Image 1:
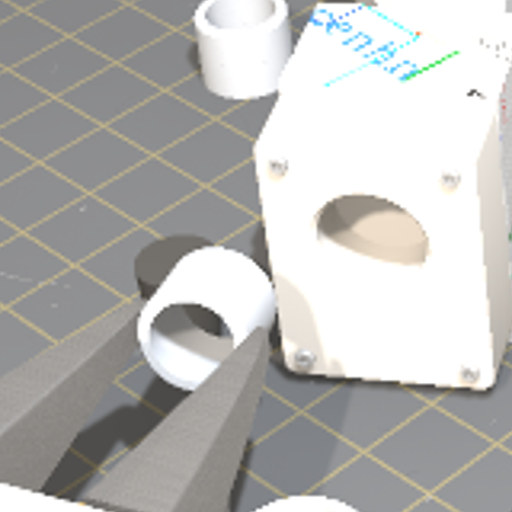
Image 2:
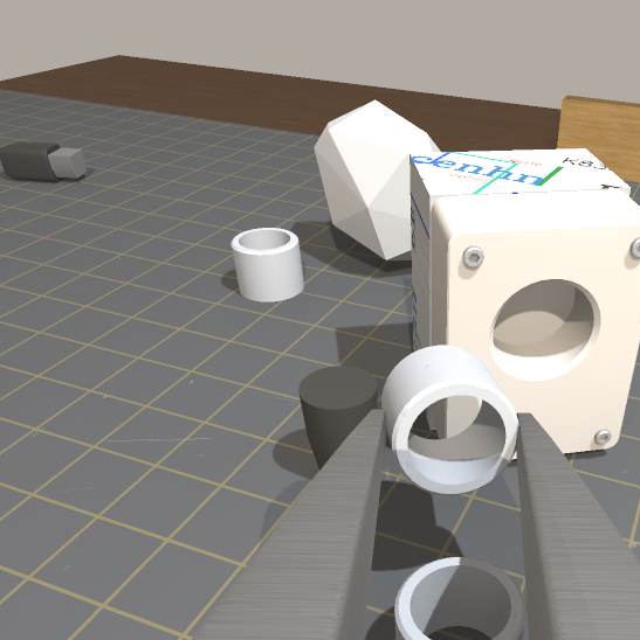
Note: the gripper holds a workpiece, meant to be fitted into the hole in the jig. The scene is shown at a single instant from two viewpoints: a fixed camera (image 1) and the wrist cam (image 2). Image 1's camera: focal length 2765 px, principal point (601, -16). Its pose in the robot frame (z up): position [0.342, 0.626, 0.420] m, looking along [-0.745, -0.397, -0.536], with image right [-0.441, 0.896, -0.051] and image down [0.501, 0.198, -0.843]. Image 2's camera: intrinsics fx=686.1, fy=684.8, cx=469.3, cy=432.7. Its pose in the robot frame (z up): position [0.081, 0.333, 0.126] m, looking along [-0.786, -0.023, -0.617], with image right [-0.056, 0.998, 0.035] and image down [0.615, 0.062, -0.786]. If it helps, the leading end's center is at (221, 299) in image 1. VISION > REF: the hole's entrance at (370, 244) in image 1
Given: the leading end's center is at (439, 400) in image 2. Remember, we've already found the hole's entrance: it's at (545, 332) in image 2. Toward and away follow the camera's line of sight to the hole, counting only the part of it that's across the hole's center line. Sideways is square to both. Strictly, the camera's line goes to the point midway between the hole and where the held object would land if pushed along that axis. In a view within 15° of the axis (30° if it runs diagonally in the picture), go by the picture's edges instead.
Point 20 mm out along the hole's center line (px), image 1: (346, 301)
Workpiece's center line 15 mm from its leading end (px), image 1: (199, 331)
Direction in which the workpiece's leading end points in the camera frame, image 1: [0.19, -0.35, 0.92]
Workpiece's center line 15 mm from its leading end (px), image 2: (452, 430)
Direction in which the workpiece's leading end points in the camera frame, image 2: [-0.21, -0.44, 0.87]
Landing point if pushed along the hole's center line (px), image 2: (425, 356)
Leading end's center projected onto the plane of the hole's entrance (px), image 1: (246, 248)
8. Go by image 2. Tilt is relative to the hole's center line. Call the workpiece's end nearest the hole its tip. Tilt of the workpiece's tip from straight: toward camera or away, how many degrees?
Away, 11°
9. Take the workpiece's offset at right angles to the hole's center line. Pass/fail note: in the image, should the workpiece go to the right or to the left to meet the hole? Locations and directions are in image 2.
To the right
